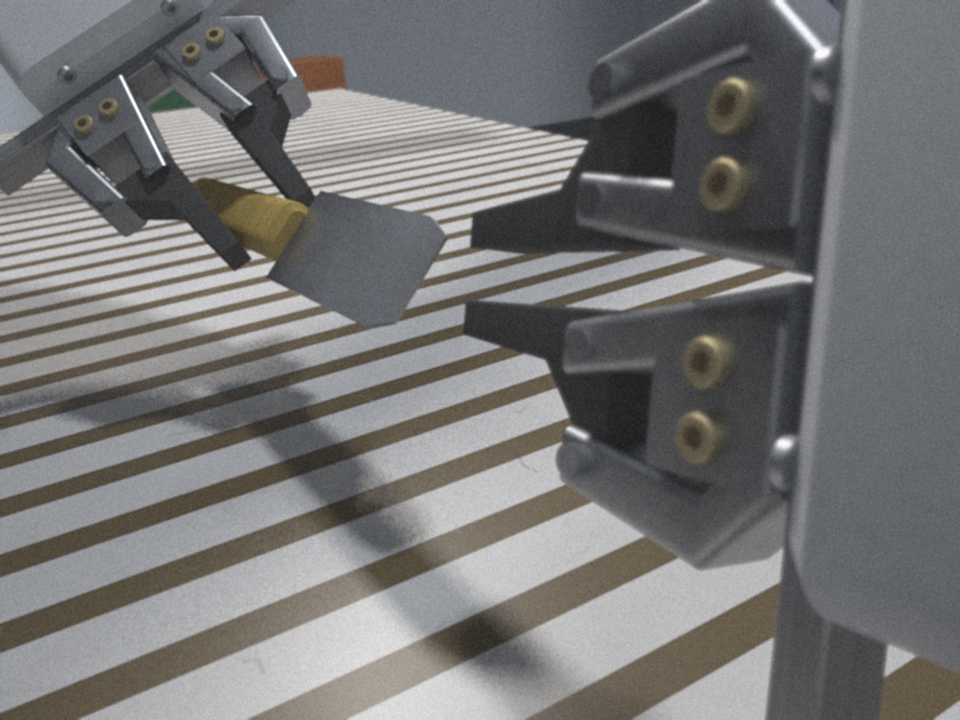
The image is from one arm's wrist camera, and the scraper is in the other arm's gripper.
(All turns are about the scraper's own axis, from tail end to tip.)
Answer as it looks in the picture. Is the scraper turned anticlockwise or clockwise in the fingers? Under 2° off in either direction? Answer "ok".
Anticlockwise
